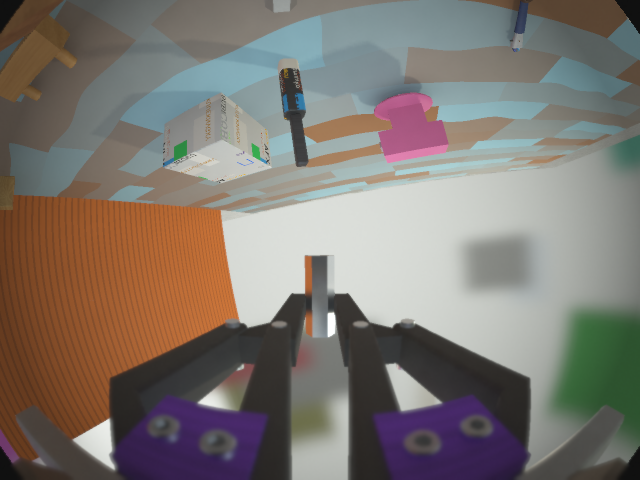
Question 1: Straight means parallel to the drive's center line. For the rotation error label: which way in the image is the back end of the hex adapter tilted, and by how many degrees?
Left, 8°

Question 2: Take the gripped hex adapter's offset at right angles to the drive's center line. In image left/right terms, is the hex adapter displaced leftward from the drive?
No

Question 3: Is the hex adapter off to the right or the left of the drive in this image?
The right

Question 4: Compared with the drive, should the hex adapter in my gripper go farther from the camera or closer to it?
It should go farther from the camera.
